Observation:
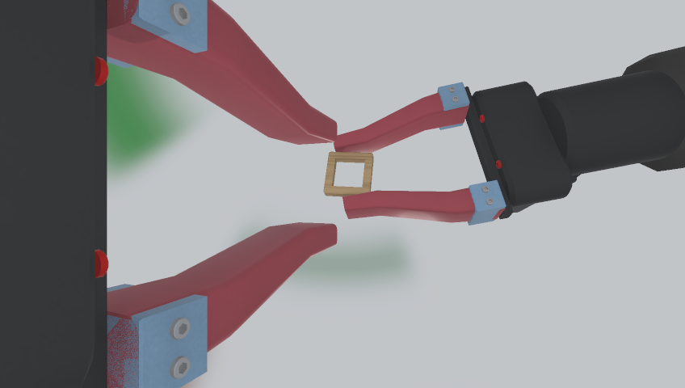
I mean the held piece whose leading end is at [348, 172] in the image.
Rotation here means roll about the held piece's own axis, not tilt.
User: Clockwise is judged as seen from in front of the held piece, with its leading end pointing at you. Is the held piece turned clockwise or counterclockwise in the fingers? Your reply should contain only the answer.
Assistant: clockwise
